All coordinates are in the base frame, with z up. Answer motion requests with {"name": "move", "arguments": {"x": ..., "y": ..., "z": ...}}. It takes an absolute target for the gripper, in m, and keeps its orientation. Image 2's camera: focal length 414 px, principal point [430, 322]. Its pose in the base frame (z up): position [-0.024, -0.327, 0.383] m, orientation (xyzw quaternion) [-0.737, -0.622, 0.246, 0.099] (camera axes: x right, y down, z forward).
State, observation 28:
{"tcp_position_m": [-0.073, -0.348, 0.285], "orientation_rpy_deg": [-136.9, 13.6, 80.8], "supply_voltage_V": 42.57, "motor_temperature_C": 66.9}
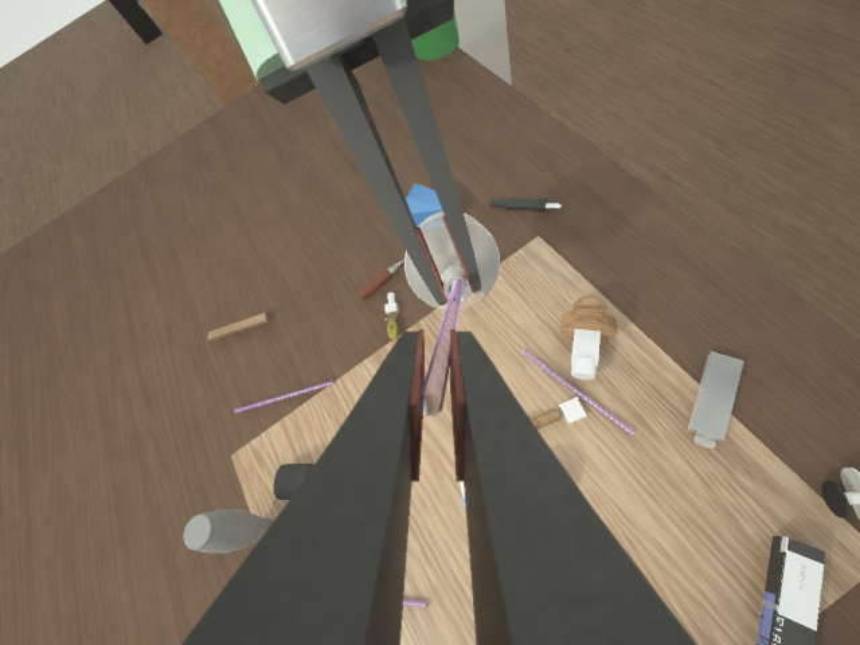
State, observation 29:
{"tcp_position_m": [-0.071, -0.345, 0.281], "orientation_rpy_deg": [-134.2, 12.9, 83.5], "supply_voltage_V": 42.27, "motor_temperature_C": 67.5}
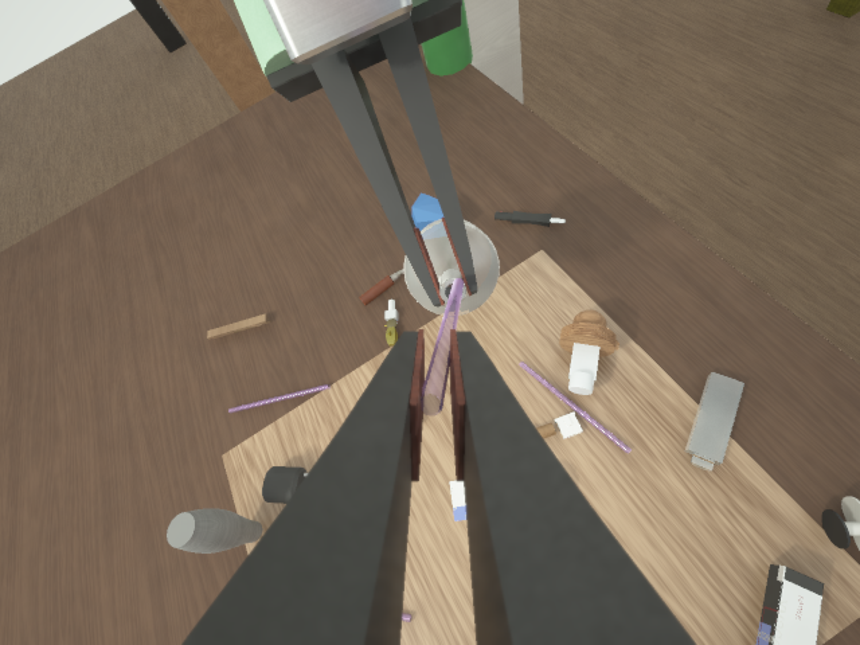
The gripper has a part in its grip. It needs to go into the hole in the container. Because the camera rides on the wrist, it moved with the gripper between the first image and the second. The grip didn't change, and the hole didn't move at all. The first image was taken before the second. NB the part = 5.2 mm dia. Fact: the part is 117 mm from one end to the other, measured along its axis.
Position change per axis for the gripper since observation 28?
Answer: [0.002, 0.003, -0.004]
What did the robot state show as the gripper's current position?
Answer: [-0.071, -0.345, 0.281]
